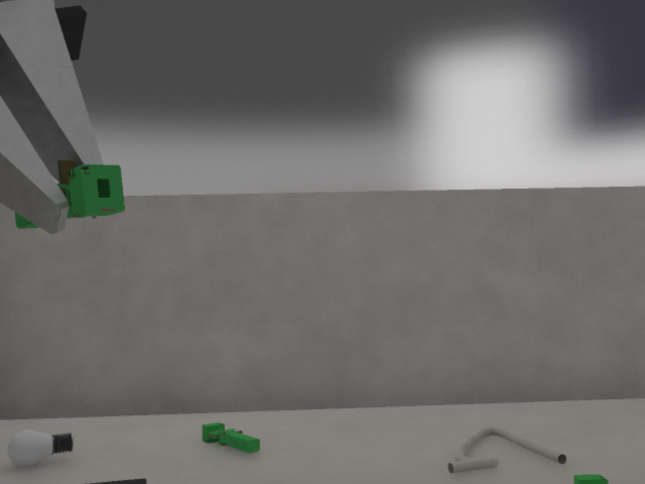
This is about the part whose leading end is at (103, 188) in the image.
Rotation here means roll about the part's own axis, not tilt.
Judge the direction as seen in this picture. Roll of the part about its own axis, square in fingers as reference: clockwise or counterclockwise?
Clockwise
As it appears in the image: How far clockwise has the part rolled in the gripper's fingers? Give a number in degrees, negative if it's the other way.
18
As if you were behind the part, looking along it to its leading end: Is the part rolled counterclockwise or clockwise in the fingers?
Counterclockwise
